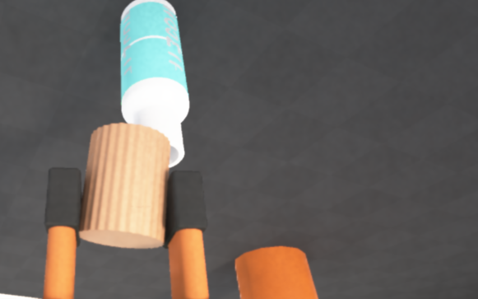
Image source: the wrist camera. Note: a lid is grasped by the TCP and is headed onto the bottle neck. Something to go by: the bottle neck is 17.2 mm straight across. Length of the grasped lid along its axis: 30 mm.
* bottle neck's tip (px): [158, 156]
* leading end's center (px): [130, 141]
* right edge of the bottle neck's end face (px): [183, 154]
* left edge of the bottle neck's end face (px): [134, 157]
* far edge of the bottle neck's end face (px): [159, 169]
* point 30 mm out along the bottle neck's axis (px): [165, 236]
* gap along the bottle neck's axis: 6 mm

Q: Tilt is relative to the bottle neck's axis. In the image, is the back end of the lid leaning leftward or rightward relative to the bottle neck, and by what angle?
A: Leftward, 8°

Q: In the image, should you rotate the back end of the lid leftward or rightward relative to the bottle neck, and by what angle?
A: Rightward, 8°

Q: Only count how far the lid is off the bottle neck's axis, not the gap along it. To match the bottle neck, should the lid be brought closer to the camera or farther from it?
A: Farther

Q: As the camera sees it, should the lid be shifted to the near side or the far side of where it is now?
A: the far side

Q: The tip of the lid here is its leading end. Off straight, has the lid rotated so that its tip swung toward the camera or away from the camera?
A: Toward the camera

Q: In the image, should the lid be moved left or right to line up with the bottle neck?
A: Right
